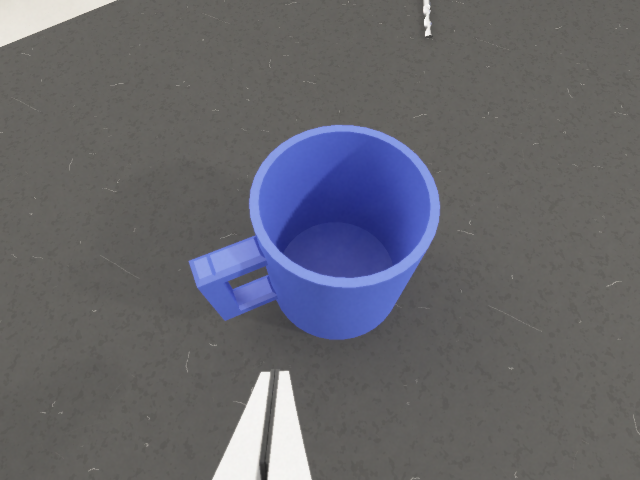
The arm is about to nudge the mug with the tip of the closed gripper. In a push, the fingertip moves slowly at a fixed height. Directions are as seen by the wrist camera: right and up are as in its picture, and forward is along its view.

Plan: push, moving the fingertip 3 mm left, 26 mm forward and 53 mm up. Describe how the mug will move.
It slides, and turns clockwise by about 20° (seen from above).
